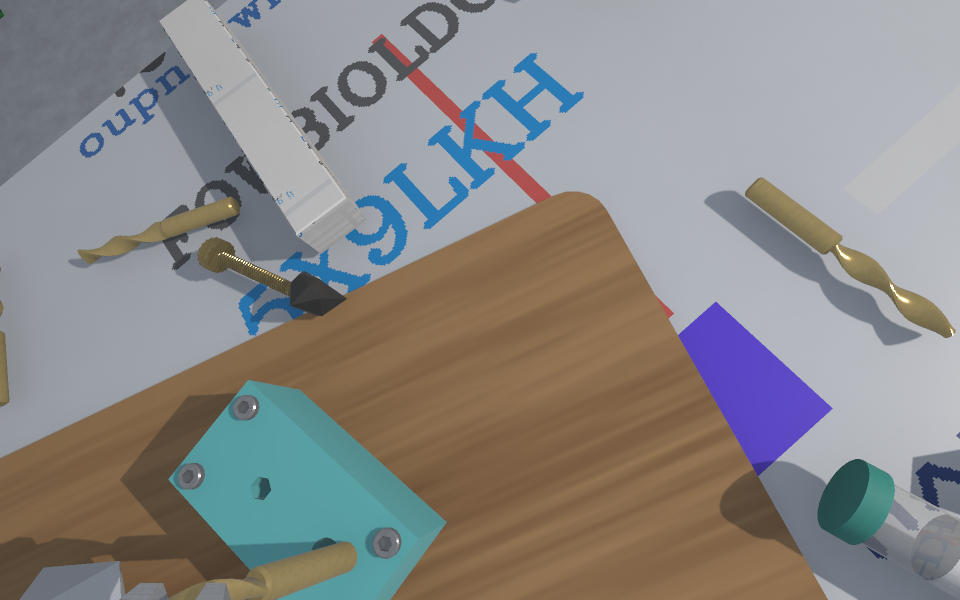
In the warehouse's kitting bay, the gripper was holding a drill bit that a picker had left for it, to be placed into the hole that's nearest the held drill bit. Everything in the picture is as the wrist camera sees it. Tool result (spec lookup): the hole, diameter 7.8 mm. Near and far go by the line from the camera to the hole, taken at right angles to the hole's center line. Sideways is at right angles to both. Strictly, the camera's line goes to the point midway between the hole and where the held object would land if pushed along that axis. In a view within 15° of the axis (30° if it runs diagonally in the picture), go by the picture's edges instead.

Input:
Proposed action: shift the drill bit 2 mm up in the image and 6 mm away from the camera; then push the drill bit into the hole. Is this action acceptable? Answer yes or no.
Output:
No. Tilt the drill bit's tail end 4° down in the image and 11° toward the camera, pivoting on its leading end. Then make that move, and guide it straight in.
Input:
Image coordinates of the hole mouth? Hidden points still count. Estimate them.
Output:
(325, 554)
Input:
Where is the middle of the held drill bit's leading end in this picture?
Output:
(346, 556)
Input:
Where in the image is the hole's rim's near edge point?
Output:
(339, 548)
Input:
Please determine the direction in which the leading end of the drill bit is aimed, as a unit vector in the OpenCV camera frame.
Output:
[0.38, 0.24, 0.90]
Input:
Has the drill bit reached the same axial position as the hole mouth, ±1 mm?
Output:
yes
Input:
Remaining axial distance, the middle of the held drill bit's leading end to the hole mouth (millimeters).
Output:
1 mm
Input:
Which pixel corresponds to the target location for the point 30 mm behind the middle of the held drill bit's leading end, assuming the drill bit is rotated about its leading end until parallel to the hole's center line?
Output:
(277, 589)
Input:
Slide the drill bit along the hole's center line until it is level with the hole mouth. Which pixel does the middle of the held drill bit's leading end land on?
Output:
(348, 555)
